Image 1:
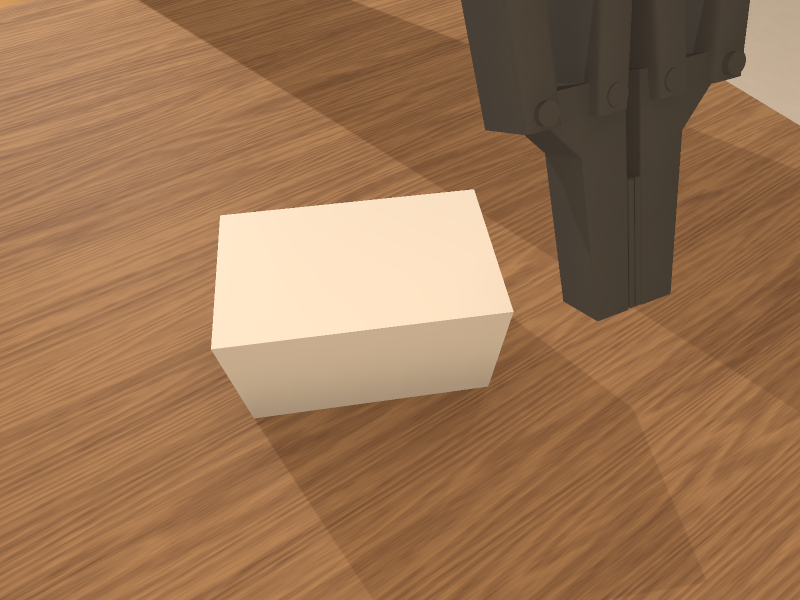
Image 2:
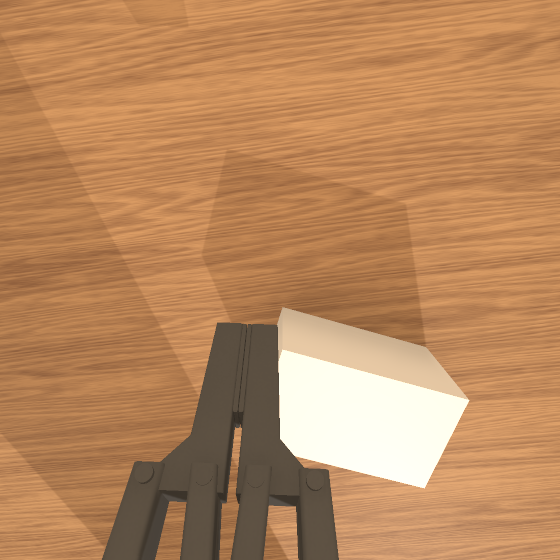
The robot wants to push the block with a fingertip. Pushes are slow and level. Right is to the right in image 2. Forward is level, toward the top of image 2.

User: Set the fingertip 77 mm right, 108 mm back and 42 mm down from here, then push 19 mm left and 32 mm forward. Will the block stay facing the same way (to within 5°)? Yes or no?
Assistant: No
